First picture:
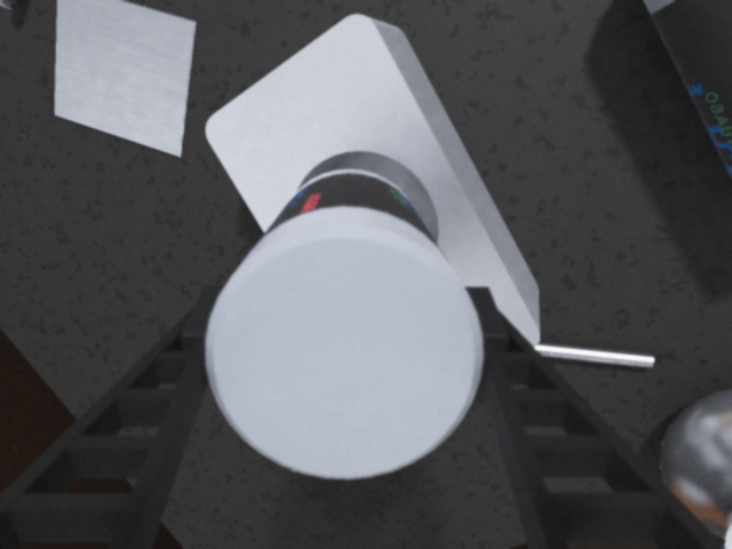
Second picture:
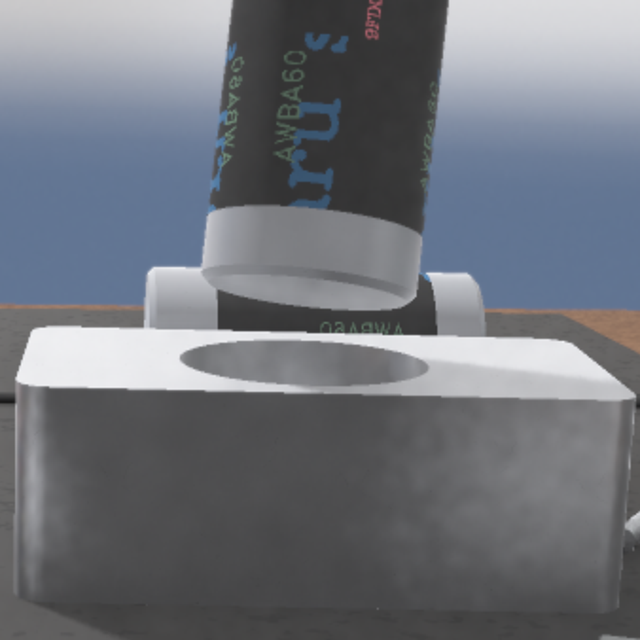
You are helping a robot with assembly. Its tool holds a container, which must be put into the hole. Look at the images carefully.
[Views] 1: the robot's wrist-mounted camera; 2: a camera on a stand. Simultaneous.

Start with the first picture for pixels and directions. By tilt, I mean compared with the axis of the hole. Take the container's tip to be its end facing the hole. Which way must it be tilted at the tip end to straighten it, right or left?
right

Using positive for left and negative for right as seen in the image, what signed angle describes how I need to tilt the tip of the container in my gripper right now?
-17°

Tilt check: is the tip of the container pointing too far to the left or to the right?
left

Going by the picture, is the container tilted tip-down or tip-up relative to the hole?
tip-down

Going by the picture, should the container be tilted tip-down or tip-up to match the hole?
tip-up
